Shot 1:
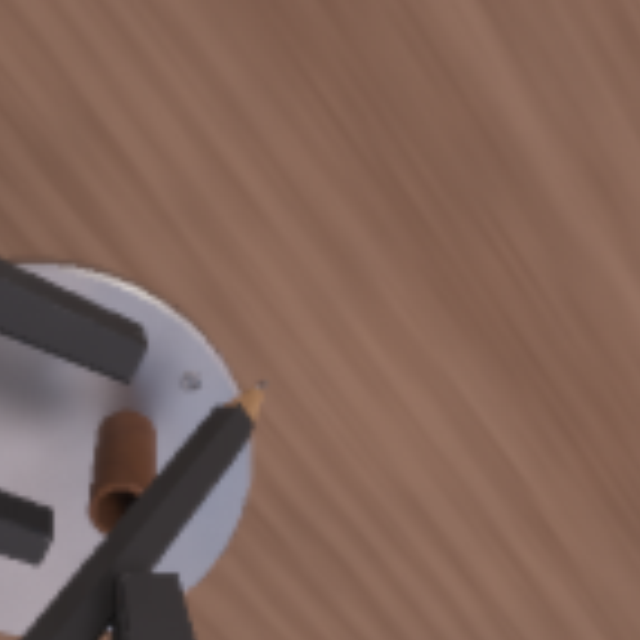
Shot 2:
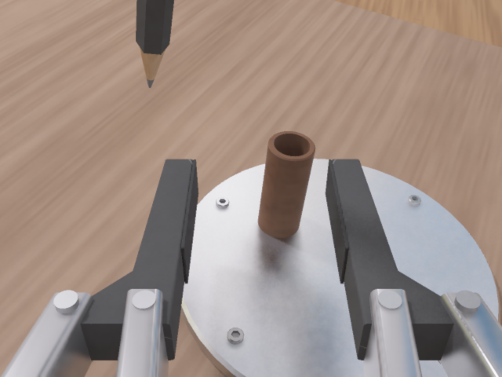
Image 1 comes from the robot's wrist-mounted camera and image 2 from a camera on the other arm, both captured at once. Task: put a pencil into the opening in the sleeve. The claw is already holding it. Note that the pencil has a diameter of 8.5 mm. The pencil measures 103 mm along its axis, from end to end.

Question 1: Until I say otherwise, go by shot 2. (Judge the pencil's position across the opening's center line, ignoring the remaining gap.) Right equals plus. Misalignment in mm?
-41.3 mm

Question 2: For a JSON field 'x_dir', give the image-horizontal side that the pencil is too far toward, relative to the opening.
left

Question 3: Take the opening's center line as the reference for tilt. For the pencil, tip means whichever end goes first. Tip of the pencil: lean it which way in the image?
Right

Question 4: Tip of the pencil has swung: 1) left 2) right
1

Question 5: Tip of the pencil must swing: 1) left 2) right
2

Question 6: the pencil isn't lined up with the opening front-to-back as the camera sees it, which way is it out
back, away from the camera

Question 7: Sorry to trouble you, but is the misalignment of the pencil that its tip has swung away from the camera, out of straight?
Yes

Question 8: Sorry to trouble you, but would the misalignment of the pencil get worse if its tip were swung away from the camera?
Yes
